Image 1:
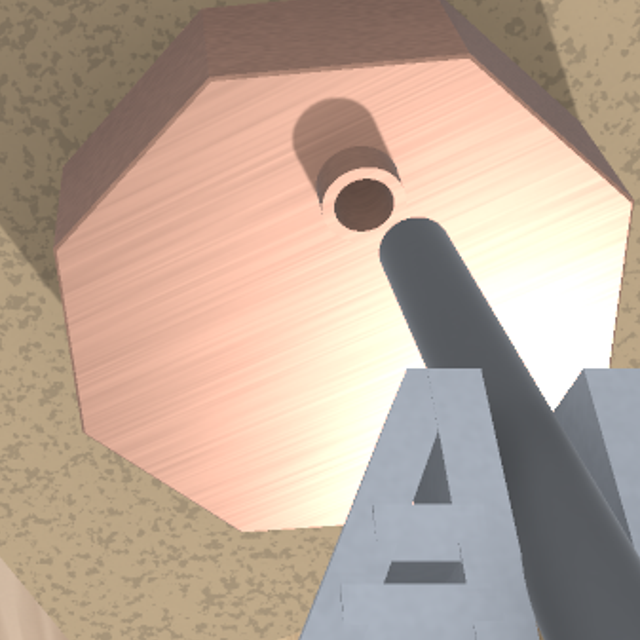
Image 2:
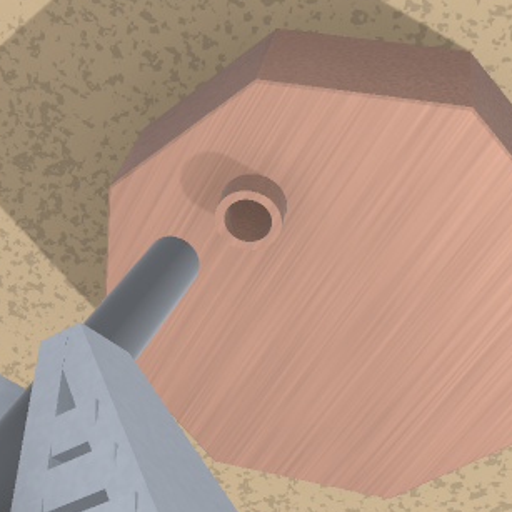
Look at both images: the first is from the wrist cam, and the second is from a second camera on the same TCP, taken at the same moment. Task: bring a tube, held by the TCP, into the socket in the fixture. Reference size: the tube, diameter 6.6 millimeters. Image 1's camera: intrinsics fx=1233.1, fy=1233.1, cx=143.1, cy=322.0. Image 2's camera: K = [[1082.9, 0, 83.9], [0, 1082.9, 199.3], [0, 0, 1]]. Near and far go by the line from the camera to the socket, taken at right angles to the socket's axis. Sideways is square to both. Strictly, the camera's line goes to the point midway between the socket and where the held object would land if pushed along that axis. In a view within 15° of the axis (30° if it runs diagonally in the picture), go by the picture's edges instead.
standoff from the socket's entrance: 25 mm
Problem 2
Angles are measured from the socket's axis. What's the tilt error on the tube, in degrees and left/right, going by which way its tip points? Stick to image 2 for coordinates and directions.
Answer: 7° right
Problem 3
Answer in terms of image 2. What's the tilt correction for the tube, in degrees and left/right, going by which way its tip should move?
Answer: 7° left
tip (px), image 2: (173, 261)
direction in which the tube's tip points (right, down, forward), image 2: [0.38, -0.33, 0.86]
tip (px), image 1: (414, 250)
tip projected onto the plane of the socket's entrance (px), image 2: (211, 170)
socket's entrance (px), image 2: (247, 220)
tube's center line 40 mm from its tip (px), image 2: (34, 435)
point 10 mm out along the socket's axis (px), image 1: (378, 250)
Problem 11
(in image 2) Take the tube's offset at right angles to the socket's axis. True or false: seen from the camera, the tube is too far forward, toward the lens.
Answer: True
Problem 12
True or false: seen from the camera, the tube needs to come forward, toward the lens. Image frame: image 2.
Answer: False
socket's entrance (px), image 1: (364, 205)
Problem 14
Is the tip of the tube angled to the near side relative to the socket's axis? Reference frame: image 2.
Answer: no
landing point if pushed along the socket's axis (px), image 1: (372, 132)
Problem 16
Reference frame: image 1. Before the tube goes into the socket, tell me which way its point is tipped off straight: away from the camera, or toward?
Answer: Away
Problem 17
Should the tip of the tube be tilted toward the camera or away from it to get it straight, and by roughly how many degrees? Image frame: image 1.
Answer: Toward the camera, 8°
